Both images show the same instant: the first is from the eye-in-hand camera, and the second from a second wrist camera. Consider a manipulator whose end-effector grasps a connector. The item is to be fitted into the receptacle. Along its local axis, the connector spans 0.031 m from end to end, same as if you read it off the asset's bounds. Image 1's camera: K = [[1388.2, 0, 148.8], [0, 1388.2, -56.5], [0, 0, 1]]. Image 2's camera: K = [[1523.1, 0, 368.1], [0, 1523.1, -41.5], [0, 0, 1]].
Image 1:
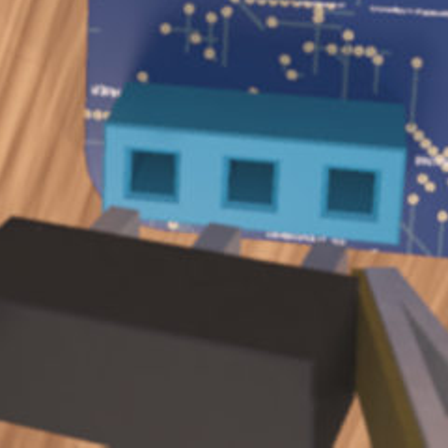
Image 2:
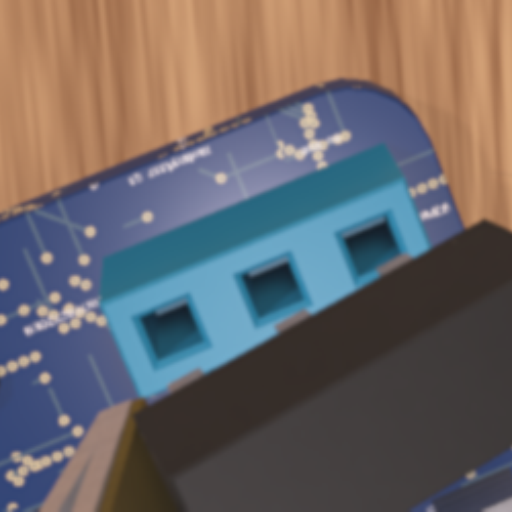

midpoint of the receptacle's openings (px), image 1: [250, 184]
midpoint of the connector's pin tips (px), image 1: [225, 239]
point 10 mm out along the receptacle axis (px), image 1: [242, 218]
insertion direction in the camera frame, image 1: [0.16, -0.23, 0.96]
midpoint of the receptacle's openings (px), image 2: [273, 289]
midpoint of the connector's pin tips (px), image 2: [296, 332]
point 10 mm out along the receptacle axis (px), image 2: [280, 323]
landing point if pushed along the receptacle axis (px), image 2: [283, 281]
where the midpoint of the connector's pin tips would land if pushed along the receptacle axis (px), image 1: [238, 186]
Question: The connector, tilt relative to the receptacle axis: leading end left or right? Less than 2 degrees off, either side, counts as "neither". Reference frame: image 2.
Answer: left
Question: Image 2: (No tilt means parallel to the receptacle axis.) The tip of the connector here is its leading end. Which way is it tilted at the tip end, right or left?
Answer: left
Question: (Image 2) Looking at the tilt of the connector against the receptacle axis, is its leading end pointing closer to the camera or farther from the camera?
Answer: farther
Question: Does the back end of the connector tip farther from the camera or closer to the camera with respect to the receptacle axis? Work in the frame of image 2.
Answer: closer
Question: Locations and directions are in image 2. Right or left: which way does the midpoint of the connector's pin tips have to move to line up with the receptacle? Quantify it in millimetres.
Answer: 1.3 mm left
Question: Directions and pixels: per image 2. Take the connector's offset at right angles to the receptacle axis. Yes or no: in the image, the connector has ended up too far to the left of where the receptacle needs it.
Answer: No
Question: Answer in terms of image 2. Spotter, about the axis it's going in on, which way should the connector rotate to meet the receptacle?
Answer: Clockwise
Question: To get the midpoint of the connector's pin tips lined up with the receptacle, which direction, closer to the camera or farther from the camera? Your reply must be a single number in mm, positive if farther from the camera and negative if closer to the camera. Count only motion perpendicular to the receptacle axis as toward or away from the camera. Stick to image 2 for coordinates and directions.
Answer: 0.6
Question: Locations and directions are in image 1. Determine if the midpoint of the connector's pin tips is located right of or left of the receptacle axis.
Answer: left
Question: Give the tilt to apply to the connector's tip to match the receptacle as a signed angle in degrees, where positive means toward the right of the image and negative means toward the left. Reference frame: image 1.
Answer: -12°
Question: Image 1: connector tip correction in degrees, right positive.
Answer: -12
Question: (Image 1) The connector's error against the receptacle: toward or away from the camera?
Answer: Away
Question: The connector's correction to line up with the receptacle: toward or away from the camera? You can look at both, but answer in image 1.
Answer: Toward
